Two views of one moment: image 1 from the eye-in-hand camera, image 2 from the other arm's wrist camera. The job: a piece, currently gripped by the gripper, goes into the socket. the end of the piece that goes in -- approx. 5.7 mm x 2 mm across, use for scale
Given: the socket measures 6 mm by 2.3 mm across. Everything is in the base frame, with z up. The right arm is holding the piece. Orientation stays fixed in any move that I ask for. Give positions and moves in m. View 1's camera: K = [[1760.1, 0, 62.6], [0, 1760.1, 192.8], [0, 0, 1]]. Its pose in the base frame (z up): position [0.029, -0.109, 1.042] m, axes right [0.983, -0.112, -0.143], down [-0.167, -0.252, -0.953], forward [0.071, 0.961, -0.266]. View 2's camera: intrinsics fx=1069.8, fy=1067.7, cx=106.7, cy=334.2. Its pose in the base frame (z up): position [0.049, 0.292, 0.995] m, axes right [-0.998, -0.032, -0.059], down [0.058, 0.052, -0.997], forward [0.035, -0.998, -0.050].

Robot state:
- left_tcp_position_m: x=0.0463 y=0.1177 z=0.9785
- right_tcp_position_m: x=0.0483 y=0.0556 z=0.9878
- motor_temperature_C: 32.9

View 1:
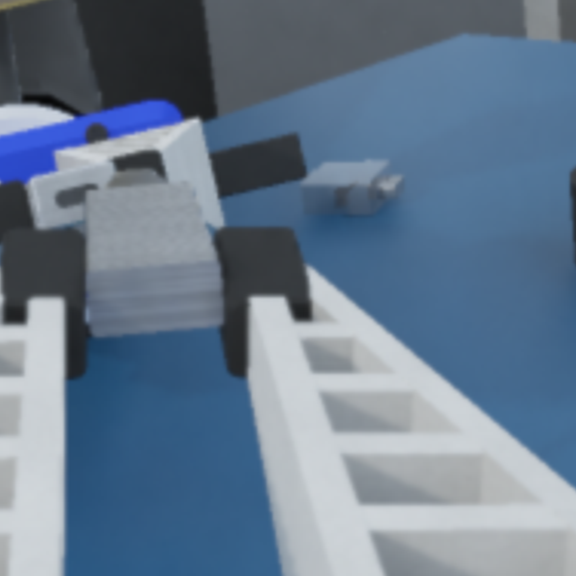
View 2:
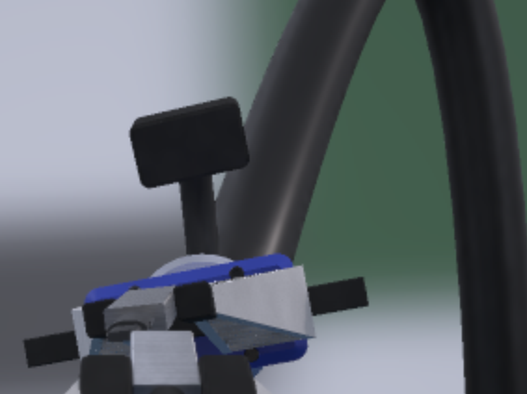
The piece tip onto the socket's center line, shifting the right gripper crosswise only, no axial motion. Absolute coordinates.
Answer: x=0.0414 y=0.0553 z=0.9869
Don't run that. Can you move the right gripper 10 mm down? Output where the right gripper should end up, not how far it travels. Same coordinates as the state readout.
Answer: x=0.0483 y=0.0556 z=0.9778
